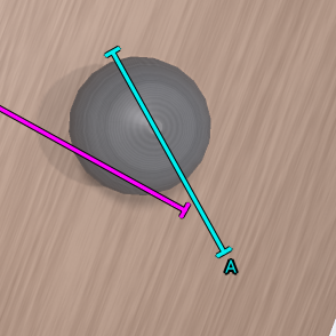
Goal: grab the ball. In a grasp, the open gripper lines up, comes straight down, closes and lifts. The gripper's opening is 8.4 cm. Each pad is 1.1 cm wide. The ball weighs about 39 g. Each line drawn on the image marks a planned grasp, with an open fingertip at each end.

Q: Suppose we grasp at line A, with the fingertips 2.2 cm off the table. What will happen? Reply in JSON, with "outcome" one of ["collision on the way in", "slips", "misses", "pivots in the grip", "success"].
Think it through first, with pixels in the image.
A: Open fingertips: (112, 51) and (224, 252)
Way in: clear.
The fingers overlap it by 2.7 cm from their tips.
Width at the pads: 4.9 cm
Once gripped, the pads press on it head-on.
Weight: about 39 g
Center of mass: (137, 125), 0.6 cm horizontally from the middle of where it's gripped
The pads can hold that.
Answer: {"outcome": "success"}
